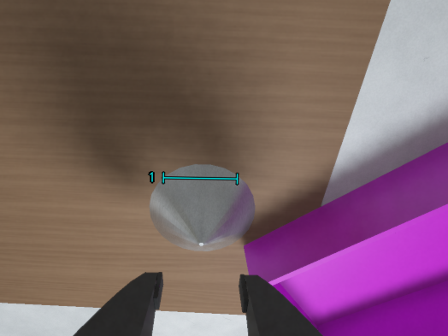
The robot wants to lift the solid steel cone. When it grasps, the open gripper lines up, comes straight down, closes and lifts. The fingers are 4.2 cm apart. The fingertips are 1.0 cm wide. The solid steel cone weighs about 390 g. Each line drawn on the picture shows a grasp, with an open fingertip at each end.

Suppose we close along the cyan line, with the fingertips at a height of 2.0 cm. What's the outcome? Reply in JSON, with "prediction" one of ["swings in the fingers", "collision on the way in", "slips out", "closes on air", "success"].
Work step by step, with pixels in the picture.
Open fingertips: (163, 177) and (237, 178)
Way in: clear.
Between the pads: nothing. They close 1.5 cm short of it.
Answer: {"prediction": "closes on air"}
